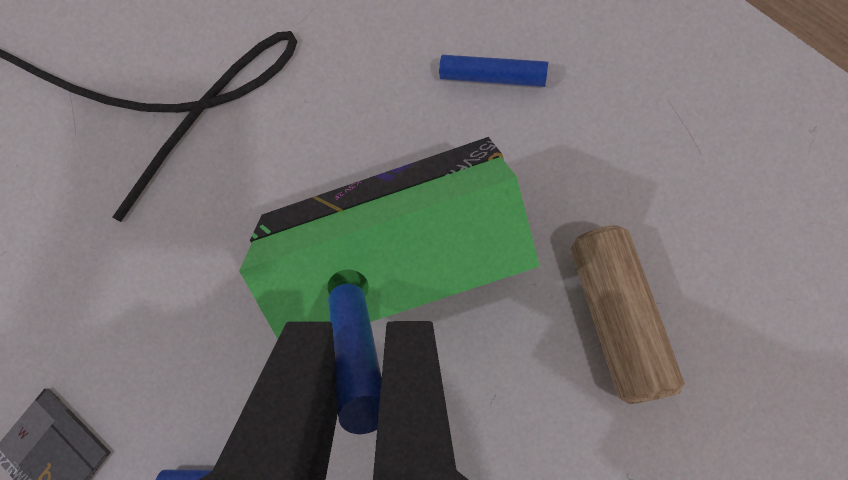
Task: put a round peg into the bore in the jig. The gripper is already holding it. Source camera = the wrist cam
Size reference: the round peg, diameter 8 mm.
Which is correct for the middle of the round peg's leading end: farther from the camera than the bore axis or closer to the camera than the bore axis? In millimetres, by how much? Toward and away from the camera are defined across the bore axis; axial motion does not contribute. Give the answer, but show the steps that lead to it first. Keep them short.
Tip at (346, 299), bore at (348, 287)
Gap along the axis ≈ 7.4 mm
Pushed straight in, it lands at (347, 282)
Its miss has a component of 5.0 px closer to the camera
Scale that way ≈ 3.74 px/mm
Offset = 5.0 / 3.74 = 1.3 mm
Final answer: closer, 1.3 mm

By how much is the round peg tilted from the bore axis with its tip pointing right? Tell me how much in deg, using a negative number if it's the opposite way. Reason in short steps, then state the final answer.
Tip at (346, 299)
30 mm back along its center line: (360, 393)
If it were straight, that would be at (340, 395)
The difference has a component of 20.3 px right
At about 6.01 px/mm, that's 20.3 / 6.01 = 3.4 mm
Its rear end leans asin(3.4 / 30) = 7° that way, so its tip points left
Final answer: -7

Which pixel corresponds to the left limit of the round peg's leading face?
(328, 299)

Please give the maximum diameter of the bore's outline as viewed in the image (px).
41 px

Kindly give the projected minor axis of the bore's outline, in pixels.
35 px

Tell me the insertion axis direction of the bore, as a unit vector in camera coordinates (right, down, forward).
[-0.10, -0.43, 0.90]

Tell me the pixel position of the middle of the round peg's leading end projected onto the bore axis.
(347, 304)
